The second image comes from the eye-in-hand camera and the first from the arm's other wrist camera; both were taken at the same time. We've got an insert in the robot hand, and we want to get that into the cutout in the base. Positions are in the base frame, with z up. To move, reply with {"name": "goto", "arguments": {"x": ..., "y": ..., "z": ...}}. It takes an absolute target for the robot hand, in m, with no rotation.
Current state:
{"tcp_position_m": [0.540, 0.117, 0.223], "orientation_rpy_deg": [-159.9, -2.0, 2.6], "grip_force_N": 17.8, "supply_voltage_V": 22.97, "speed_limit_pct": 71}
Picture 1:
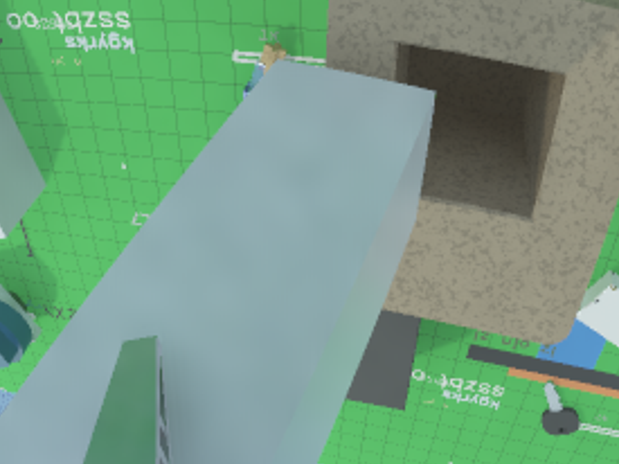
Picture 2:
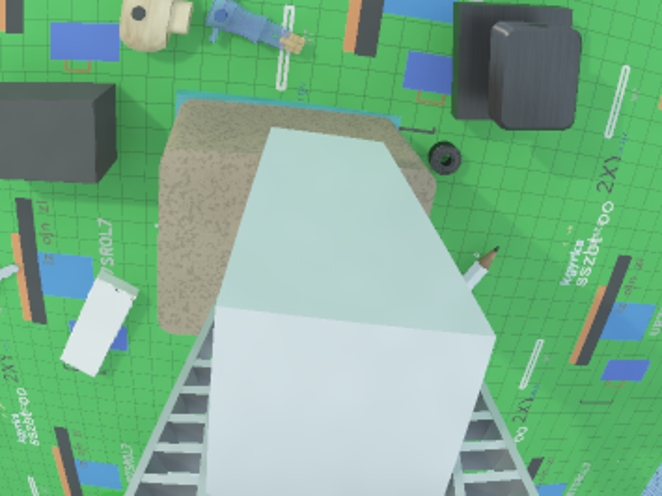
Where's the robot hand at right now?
[0.540, 0.117, 0.223]
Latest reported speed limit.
71%
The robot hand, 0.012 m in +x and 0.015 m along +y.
{"name": "goto", "arguments": {"x": 0.552, "y": 0.132, "z": 0.223}}
